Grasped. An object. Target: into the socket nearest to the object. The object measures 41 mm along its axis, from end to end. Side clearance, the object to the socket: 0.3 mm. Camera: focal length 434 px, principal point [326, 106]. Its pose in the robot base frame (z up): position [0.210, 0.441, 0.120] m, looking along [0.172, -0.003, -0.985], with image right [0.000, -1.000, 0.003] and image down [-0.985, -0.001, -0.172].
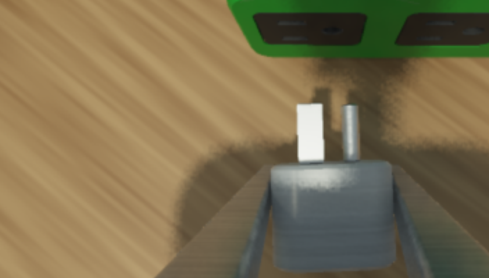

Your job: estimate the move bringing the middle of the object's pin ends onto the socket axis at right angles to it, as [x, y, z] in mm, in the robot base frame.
[0.0, 4.9, 1.8]
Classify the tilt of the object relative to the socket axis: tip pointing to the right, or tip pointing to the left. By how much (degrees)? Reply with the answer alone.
Left, 2.2 deg
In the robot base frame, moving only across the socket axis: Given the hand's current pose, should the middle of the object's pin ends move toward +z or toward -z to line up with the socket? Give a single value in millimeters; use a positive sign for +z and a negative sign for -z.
+1.8
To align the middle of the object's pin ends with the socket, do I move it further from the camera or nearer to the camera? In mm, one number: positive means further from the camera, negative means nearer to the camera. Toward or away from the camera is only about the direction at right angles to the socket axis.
-1.8
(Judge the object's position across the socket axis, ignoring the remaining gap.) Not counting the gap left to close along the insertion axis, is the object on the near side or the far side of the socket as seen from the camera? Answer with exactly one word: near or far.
far
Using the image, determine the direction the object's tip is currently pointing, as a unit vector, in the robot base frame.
[1.00, 0.04, 0.08]
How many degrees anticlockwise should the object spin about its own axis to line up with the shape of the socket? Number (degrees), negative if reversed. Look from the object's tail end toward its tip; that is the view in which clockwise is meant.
0.0
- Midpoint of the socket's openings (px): [311, 31]
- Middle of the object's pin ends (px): [328, 105]
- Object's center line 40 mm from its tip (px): [334, 252]
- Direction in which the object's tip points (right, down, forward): [-0.04, -0.99, 0.09]
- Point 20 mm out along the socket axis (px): [310, 100]
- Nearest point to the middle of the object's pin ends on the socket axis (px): [310, 104]
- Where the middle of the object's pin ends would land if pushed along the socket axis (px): [328, 33]
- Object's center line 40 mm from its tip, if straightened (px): [328, 254]
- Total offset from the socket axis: 5.2 mm
